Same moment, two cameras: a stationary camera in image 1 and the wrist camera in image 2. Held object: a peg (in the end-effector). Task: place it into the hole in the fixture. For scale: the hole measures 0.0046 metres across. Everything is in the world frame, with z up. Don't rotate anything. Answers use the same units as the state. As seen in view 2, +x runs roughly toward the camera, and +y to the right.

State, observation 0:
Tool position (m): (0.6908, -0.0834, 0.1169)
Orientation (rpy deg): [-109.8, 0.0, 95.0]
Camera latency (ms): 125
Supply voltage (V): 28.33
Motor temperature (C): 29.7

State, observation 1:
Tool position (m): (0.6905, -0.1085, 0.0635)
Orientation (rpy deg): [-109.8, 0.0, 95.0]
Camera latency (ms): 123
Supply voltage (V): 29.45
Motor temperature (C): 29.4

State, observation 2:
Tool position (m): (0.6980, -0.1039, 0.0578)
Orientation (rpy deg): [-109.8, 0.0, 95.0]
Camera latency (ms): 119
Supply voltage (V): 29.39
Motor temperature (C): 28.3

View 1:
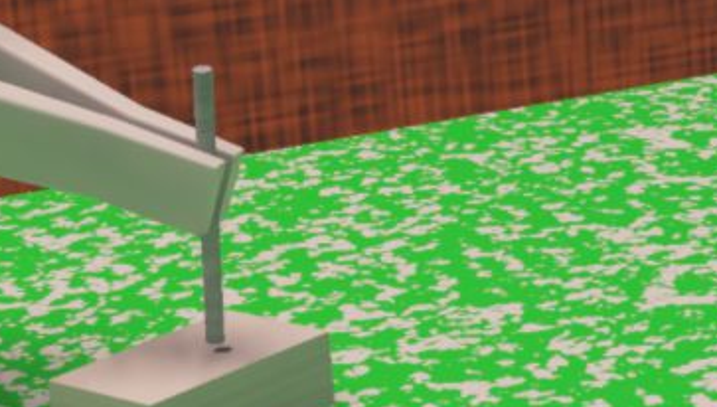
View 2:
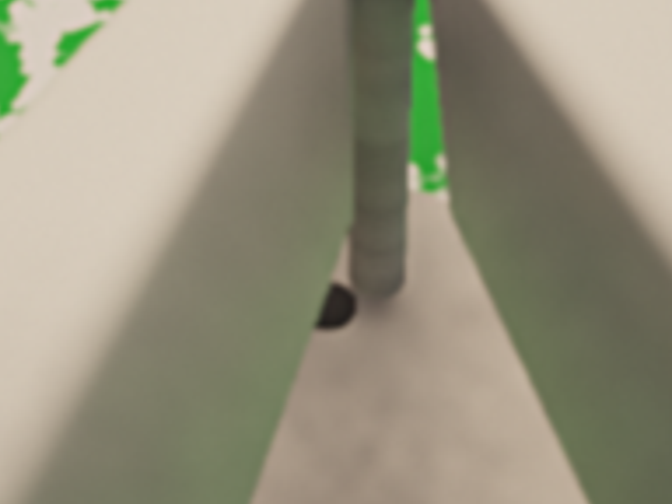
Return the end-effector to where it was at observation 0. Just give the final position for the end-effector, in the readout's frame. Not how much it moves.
(0.6908, -0.0834, 0.1169)

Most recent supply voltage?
29.39 V
